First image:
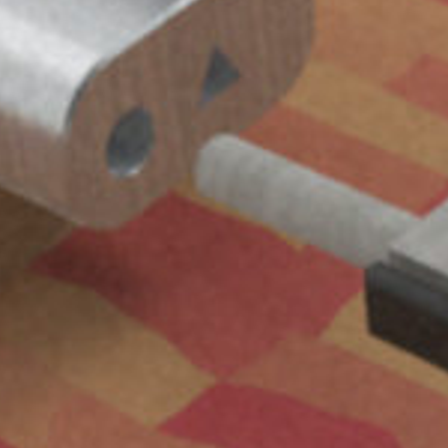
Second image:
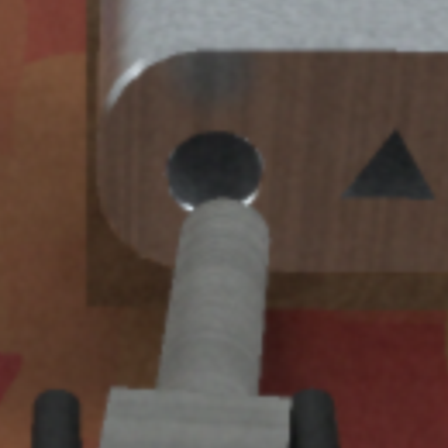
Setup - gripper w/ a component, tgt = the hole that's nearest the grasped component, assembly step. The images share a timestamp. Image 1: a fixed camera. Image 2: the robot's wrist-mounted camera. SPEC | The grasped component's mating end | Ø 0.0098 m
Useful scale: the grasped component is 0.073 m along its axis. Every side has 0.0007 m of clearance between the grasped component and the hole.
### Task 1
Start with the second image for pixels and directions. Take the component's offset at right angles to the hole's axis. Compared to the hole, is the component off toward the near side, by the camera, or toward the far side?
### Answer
Toward the near side, 2.8 mm.

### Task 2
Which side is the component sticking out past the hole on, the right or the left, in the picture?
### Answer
right

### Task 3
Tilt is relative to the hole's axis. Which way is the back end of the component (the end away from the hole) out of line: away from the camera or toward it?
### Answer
Toward it

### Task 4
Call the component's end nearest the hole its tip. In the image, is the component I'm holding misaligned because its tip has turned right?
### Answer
Yes
